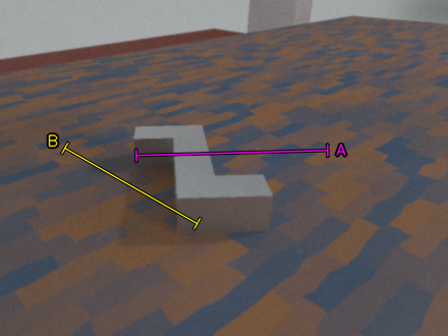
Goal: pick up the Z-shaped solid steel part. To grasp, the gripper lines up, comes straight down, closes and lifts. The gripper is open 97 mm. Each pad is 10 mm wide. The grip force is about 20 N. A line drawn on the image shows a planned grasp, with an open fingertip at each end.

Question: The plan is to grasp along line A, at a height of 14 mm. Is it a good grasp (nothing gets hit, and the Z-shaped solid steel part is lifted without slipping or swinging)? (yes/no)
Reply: yes
